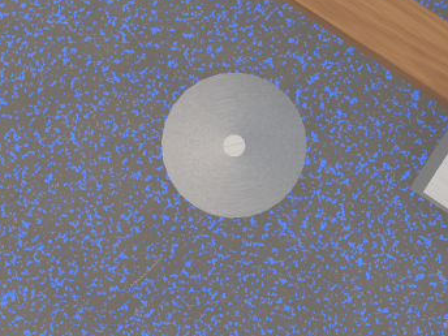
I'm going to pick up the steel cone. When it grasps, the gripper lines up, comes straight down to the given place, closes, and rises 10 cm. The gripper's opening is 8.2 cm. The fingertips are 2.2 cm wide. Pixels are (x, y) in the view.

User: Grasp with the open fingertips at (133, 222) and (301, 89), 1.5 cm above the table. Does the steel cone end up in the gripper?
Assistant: No
